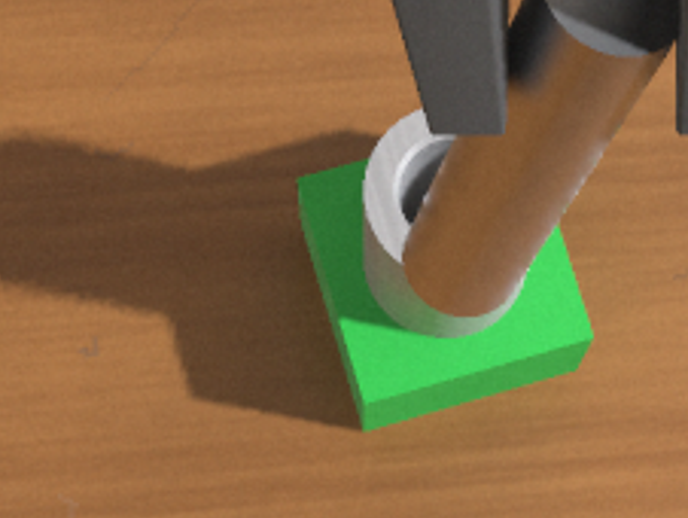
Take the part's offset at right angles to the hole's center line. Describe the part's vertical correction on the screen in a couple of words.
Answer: Move it up
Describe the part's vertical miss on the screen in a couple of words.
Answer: Too far down
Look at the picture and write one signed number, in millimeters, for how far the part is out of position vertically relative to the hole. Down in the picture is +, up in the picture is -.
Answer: +9.8 mm
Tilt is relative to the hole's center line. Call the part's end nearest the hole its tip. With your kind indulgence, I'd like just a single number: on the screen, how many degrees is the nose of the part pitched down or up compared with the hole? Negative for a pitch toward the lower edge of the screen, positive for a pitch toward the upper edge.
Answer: -9°
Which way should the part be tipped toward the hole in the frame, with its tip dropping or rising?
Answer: rising
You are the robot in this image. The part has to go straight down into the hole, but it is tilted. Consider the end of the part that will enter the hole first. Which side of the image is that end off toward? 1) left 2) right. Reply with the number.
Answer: 1
